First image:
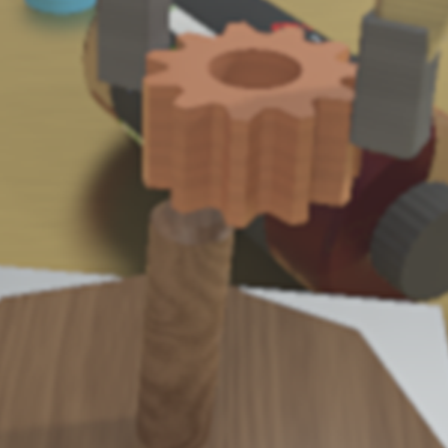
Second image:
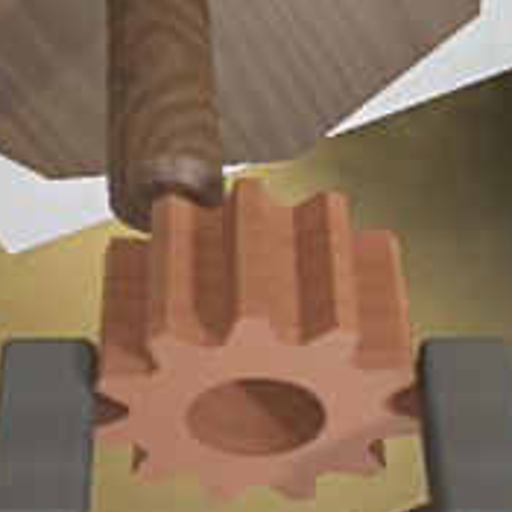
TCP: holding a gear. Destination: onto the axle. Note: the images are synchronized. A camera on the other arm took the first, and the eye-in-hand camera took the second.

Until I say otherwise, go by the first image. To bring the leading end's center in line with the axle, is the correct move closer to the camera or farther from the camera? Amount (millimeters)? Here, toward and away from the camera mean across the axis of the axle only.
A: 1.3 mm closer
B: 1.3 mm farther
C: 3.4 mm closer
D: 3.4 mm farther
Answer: D
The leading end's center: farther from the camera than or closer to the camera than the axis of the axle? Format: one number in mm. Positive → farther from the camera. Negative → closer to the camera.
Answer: -3.4
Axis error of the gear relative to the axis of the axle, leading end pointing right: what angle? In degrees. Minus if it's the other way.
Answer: 3
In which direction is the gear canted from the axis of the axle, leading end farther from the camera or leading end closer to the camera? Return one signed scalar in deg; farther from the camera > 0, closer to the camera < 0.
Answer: -1
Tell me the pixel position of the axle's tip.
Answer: (193, 210)
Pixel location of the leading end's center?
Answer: (249, 170)
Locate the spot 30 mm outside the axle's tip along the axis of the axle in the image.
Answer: (209, 42)
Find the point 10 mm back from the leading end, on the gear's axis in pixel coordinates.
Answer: (252, 112)
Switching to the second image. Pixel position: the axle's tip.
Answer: (167, 209)
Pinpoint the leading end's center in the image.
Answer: (252, 280)
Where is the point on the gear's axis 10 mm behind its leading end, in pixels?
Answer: (254, 357)
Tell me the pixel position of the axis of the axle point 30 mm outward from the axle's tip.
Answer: (179, 441)
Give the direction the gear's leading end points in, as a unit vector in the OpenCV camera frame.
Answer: [0.00, -0.67, 0.75]
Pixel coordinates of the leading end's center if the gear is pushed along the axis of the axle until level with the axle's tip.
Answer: (244, 205)
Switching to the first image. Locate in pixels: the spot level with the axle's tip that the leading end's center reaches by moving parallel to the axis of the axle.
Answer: (242, 227)
